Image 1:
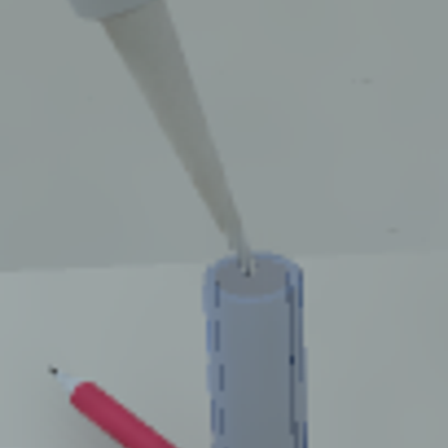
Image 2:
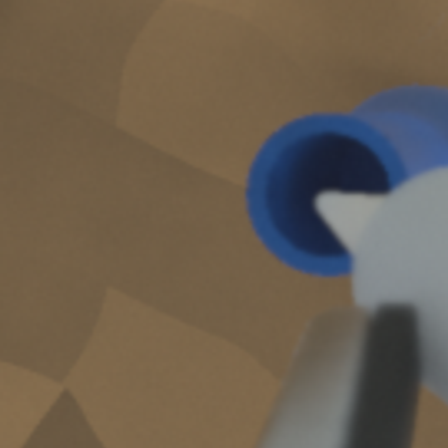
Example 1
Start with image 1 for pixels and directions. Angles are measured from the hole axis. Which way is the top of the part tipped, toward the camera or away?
toward
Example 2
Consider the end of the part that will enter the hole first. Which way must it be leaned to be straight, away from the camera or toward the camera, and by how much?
Toward the camera, 2°
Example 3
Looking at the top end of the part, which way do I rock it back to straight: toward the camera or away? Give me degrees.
Away from the camera, 2°
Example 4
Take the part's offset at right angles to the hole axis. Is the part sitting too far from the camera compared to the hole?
Yes
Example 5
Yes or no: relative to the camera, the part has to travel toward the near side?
Yes
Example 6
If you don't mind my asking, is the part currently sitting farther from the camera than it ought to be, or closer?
farther
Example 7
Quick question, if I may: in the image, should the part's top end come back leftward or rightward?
It should come back 19° rightward.
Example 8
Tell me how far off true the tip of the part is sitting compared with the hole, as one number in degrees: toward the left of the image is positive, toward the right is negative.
-19°
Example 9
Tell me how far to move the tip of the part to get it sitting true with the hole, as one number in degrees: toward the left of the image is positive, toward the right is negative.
19°
